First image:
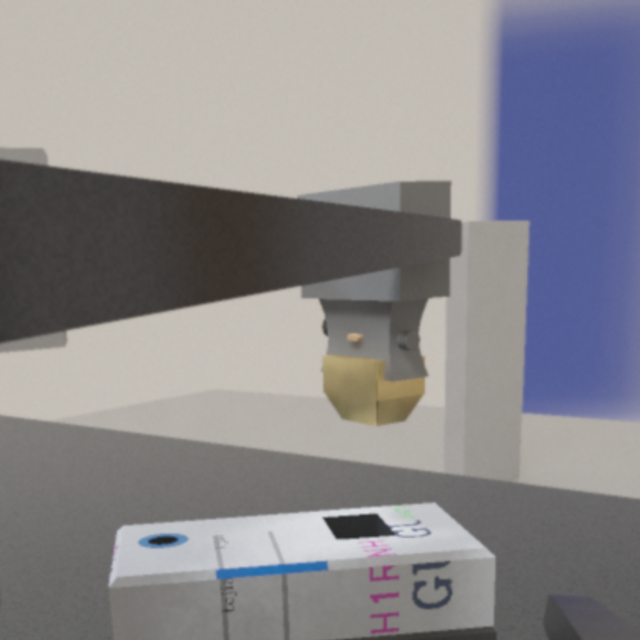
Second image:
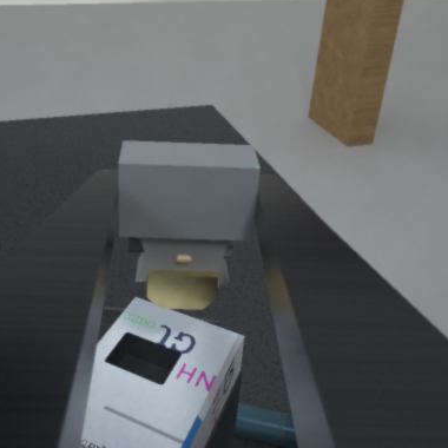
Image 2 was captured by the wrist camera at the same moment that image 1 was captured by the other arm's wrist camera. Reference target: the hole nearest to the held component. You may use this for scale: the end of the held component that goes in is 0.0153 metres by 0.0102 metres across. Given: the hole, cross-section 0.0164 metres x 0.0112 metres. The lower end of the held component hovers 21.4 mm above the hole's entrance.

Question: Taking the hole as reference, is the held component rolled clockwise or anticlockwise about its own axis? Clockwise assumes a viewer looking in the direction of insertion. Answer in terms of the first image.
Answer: Anticlockwise
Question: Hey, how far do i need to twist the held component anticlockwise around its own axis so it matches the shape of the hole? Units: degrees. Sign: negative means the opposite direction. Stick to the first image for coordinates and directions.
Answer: -25
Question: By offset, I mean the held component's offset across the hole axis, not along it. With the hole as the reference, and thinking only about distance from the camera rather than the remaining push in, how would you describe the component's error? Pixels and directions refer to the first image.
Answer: Closer to the camera than the target
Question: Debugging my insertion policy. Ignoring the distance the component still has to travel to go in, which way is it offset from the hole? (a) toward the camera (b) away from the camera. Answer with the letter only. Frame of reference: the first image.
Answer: a
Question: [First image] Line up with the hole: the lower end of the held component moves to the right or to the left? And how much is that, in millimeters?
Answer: 3.0 mm left
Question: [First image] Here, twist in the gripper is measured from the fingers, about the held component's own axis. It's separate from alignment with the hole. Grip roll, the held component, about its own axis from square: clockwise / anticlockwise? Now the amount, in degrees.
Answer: 0°
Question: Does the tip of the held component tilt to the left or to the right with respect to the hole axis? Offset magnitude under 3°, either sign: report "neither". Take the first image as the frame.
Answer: neither
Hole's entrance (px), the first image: (357,525)
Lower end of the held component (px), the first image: (373,420)
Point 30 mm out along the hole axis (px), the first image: (355,364)
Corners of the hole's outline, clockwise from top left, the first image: (321,516), (377,512), (397,536), (336,540)
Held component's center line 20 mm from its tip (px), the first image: (371,300)
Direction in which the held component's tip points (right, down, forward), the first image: [0.05, 0.95, 0.31]
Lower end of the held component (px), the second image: (181,299)
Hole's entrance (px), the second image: (143,357)
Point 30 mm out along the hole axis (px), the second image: (144,260)
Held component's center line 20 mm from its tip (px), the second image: (185,226)
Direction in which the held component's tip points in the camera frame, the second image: [-0.05, 0.89, 0.45]
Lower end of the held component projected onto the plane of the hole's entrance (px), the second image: (177,366)
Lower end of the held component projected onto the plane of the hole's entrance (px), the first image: (374,538)
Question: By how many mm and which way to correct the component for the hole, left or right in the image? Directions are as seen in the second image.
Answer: 8.5 mm left
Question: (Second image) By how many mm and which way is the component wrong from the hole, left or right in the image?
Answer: 8.5 mm right
